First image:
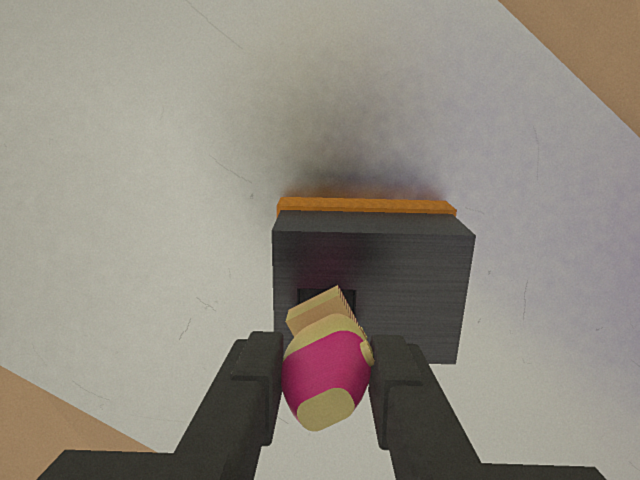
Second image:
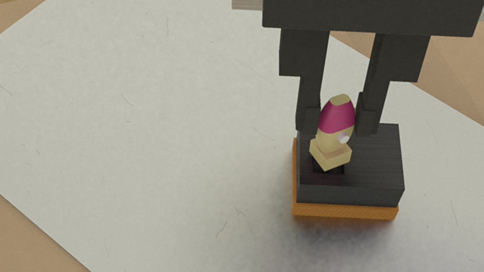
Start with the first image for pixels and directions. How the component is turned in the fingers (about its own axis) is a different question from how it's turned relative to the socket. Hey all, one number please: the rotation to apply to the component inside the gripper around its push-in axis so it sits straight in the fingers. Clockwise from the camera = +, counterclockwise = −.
29°
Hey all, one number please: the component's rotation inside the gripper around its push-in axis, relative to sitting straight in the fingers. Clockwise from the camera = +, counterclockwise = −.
-29°
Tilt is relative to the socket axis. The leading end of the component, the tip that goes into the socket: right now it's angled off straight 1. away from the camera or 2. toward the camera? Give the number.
1
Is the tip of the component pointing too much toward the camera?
No
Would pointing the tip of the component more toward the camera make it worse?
No
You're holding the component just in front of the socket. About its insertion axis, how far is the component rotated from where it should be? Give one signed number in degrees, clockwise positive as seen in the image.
-29°
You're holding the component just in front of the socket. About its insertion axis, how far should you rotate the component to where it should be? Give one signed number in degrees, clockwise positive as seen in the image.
+29°
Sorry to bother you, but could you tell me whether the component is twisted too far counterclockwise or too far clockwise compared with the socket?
Counterclockwise
